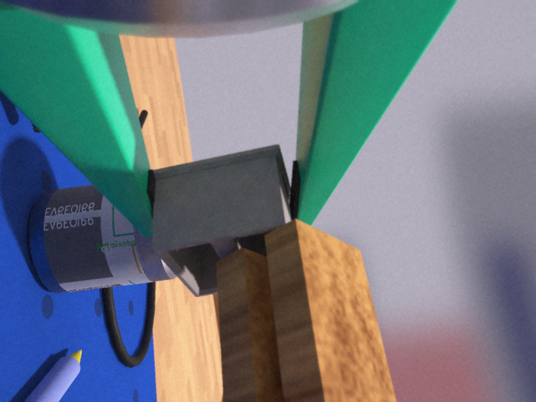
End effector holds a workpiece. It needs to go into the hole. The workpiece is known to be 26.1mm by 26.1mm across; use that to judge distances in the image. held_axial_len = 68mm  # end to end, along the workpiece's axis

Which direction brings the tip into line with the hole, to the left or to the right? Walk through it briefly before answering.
Tip at [289, 255], hole at [235, 266]
Gap along the axis ≈ 1.5 mm
Pushed straight in, it lands at [288, 250]
Its miss has a component of 54.6 px to the right
Scale that way ≈ 3.85 px/mm
Offset = 54.6 / 3.85 = 14.2 mm
Answer: left

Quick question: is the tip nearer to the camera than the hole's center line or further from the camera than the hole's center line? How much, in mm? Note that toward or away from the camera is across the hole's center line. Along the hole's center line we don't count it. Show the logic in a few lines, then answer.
Tip at [289, 255], hole at [235, 266]
Gap along the axis ≈ 1.5 mm
Pushed straight in, it lands at [288, 250]
Its miss has a component of 9.5 px nearer to the camera
Scale that way ≈ 1.69 px/mm
Offset = 9.5 / 1.69 = 5.6 mm
Answer: nearer, 5.6 mm

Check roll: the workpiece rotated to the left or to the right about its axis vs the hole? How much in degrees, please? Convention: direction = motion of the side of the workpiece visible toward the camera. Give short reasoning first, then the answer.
Across its tip, its midline runs from [252, 274] to [330, 235]
Matched to the hole, that would run from [239, 265] to [340, 246]
So it's rolled about 32° to the left
Answer: left, 32°
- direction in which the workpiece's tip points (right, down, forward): [-0.11, -0.83, 0.54]
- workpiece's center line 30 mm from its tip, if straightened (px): [307, 379]
